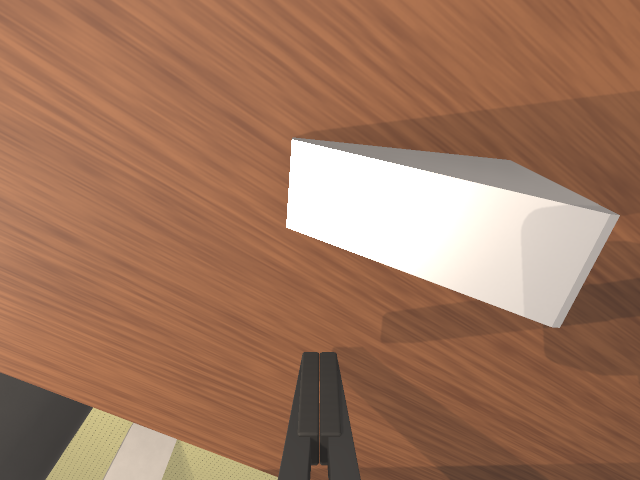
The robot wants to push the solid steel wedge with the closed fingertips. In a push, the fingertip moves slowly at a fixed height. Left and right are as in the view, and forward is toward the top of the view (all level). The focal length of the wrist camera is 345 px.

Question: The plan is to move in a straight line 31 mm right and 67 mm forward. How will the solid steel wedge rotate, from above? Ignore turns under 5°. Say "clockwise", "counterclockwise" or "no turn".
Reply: clockwise

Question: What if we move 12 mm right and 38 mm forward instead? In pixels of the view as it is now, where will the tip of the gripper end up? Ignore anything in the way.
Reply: [358, 279]
